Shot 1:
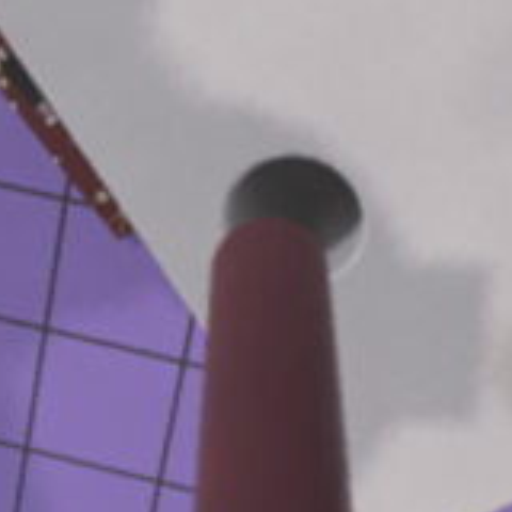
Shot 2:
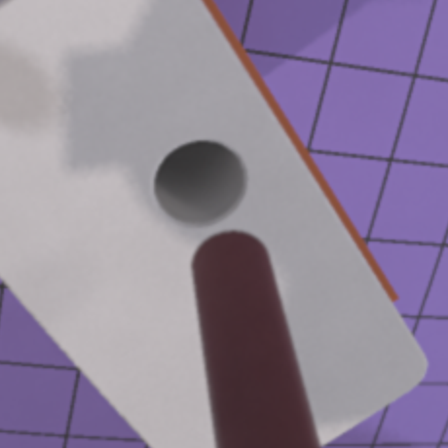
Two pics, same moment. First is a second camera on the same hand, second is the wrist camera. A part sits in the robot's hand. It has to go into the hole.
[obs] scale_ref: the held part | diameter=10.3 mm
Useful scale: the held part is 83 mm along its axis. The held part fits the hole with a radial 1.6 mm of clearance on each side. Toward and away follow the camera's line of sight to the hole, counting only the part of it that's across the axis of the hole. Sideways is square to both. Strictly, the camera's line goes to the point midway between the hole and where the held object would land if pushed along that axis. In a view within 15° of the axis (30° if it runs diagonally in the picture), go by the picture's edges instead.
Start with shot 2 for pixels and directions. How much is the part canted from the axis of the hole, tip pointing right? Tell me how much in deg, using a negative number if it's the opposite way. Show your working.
Tip at (229, 258)
30 mm back along its center line: (258, 402)
If it were straight, that would be at (294, 394)
The difference has a component of 35.6 px left
At about 9.47 px/mm, that's 35.6 / 9.47 = 3.8 mm
Its back end leans asin(3.8 / 30) = 7° that way, so its tip points right
Final answer: 7
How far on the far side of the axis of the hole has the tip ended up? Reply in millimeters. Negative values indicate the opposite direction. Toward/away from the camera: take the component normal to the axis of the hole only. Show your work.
Shot 2: tip at (229, 258), hole at (199, 184)
Shot 1: tip at (269, 266), hole at (294, 222)
Let g be the gap along the axis, d the offset away from shot 2's camera, and s the offset to the right in shot 2
s ≈ -0.7 mm
In shot 2 it looks 10.5 mm out along the axis: 0.47 g + 0.88 d = 10.5
In shot 1 it looks 4.3 mm out along the axis: 0.38 g - 0.73 d + 0.57 s = 4.3
Solving: g = 17.4 mm, d = 2.6 mm
Final answer: 2.6
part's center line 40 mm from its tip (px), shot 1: (272, 492)
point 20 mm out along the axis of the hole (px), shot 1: (270, 306)
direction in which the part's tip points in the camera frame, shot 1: [0.12, -0.38, 0.92]
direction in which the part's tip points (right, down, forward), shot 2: [-0.08, -0.33, 0.94]
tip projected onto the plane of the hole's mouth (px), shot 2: (202, 200)
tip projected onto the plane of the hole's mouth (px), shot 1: (290, 196)
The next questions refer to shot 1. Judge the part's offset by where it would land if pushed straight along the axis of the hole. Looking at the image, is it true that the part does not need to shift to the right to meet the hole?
No
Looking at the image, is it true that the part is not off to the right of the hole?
Yes
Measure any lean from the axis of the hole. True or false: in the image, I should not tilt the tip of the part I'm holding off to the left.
True
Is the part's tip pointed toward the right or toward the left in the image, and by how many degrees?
Toward the left, 7°
